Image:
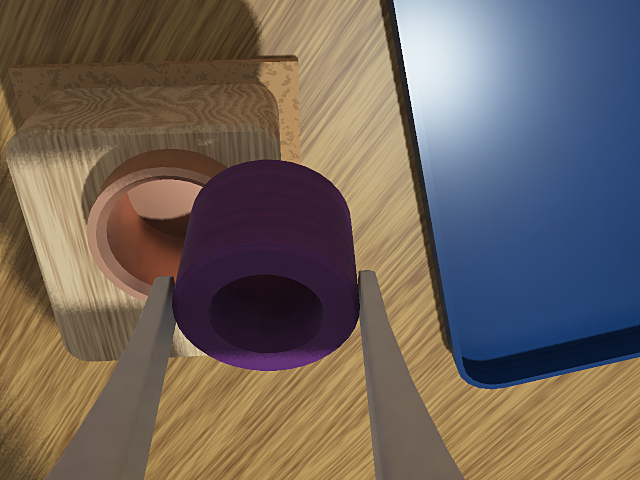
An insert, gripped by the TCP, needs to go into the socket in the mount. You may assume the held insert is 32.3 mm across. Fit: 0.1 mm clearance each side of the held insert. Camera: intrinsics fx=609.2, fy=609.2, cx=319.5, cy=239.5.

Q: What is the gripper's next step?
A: Swing the insert's tail end 8.0 degrees closer to the camera, pivoting on its leading end. Shift the insert 2.08 cm left and 2.12 cm farther from the camera. Then push it straight in.
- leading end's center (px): (271, 227)
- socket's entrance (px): (173, 242)
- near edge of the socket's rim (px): (177, 184)
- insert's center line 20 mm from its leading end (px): (267, 298)
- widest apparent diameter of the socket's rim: 136 px
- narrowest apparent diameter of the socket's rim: 110 px
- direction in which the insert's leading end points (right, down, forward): [-0.03, -0.65, 0.76]
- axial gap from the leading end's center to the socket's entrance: 2.21 cm
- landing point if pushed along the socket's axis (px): (270, 177)
